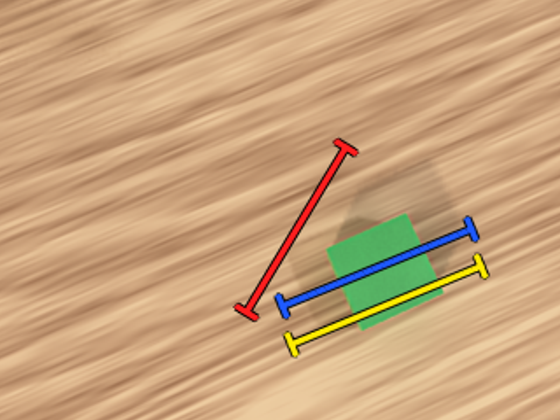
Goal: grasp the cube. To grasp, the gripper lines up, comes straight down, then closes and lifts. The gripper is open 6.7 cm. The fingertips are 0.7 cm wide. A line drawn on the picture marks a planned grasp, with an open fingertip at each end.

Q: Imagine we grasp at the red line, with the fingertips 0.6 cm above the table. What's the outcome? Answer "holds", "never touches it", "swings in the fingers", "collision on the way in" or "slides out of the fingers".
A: never touches it
